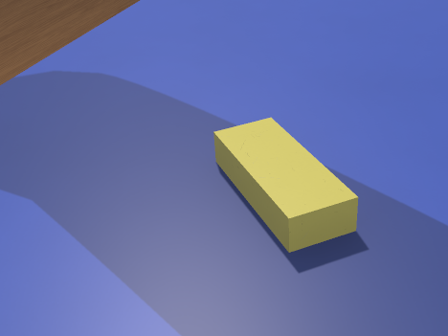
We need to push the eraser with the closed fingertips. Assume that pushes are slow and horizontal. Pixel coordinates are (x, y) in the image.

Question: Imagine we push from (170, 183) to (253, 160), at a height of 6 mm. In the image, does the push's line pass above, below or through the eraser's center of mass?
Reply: Above it

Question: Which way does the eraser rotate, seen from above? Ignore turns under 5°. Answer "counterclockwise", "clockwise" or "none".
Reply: clockwise
